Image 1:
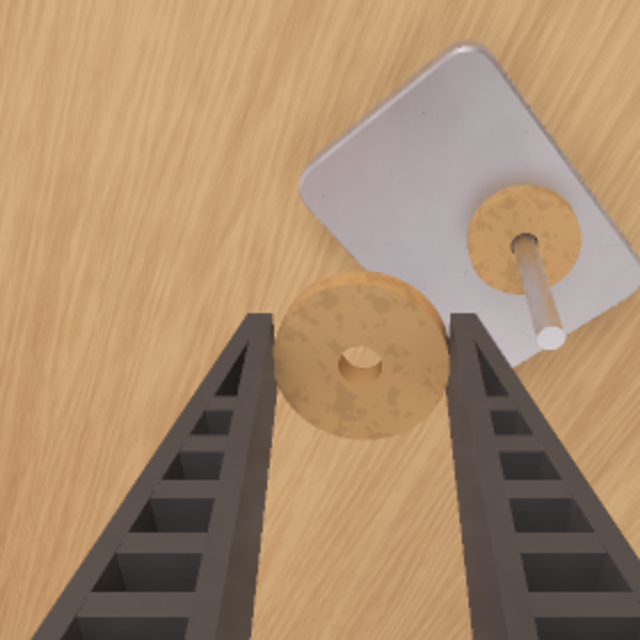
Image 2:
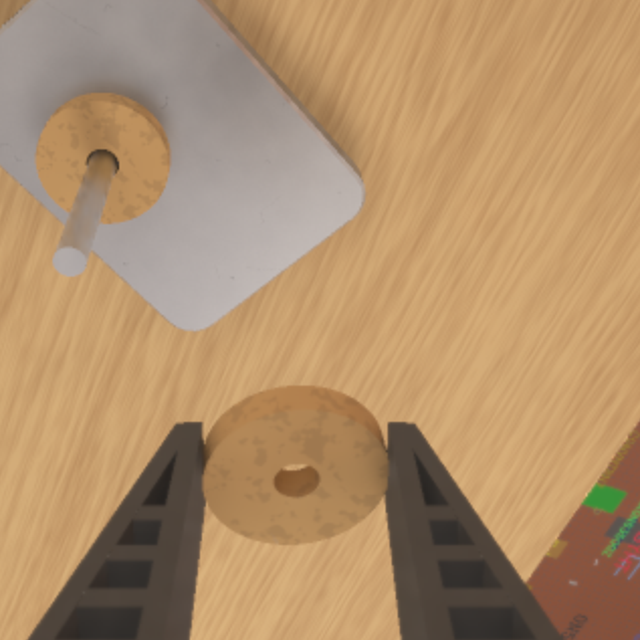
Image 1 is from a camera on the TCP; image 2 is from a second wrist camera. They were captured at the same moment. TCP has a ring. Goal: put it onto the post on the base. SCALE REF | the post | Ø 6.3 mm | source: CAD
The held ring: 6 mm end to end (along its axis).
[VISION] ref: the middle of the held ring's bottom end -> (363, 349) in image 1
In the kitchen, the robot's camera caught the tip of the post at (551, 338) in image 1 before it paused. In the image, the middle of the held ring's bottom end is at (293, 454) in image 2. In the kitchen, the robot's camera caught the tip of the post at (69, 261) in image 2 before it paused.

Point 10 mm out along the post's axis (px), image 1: (558, 363)
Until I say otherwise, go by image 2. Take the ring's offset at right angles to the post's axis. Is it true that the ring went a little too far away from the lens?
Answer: Yes
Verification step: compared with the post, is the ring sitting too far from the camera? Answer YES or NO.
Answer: YES
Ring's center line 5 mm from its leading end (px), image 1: (360, 362)
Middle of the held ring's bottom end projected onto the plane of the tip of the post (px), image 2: (286, 340)
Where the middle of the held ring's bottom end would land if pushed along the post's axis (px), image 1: (369, 260)
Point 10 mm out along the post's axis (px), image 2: (60, 288)
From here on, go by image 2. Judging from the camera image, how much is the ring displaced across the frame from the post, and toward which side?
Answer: 43 mm toward the right
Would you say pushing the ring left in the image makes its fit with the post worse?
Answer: No
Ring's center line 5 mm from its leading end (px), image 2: (296, 475)
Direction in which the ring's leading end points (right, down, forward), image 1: [0.09, -0.47, 0.88]
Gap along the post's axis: 35 mm
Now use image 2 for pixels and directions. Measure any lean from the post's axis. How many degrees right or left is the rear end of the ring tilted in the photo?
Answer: 3° right.
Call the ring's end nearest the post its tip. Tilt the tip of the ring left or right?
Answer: Right
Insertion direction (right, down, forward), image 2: [-0.04, -0.47, 0.88]
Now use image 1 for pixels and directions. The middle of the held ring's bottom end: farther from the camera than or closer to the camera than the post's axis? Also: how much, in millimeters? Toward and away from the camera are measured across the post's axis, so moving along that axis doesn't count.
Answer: 25 mm closer
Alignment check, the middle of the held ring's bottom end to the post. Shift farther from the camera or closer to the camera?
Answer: Farther
